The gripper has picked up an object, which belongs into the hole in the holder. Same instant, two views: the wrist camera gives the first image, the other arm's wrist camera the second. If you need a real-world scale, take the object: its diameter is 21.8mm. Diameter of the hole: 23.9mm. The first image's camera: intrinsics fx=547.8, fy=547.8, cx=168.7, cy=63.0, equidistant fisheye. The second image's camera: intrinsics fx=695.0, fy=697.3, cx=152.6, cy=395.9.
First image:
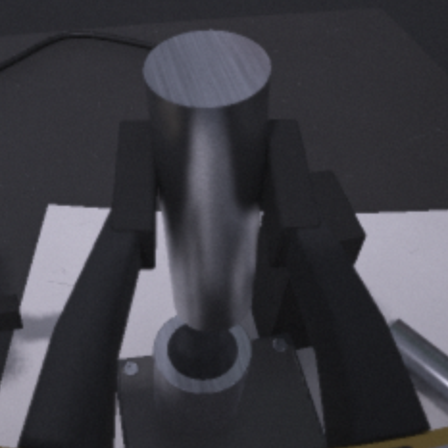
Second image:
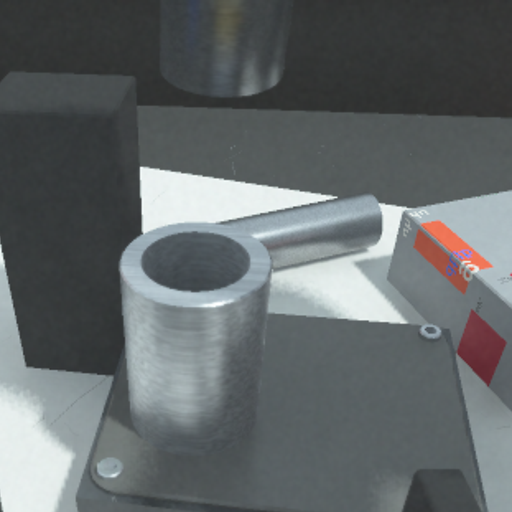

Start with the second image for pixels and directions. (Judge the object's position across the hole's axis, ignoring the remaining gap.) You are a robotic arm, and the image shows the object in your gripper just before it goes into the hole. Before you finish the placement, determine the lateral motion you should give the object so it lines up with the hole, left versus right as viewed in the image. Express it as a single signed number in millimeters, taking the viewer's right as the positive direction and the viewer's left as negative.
-4.2 mm
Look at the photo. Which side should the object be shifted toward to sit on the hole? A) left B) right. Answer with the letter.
A
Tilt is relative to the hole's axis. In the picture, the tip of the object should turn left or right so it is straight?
right
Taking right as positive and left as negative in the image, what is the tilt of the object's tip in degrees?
-2°
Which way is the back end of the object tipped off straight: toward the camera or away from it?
The back end is tipped toward the camera.
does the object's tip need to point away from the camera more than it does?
no
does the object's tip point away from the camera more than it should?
yes
